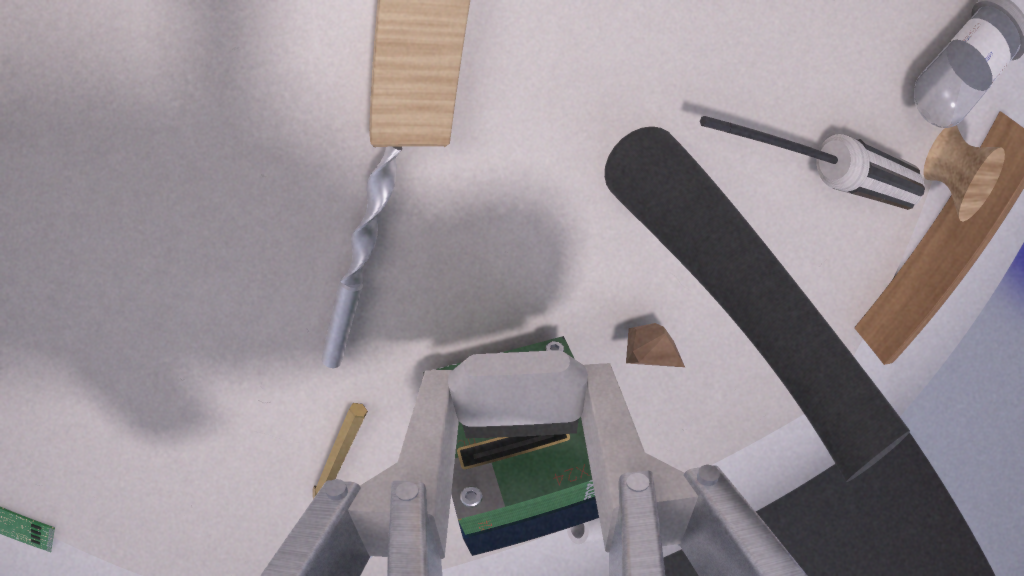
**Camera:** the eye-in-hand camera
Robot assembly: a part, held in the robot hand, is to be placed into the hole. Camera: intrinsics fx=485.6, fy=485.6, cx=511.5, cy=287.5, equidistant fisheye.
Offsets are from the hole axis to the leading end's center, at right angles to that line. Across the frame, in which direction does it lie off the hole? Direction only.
right
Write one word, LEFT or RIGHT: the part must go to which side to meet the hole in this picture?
LEFT
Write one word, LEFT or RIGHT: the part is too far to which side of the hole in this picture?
RIGHT
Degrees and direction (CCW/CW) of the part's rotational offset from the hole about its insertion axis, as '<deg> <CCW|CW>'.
15 CW
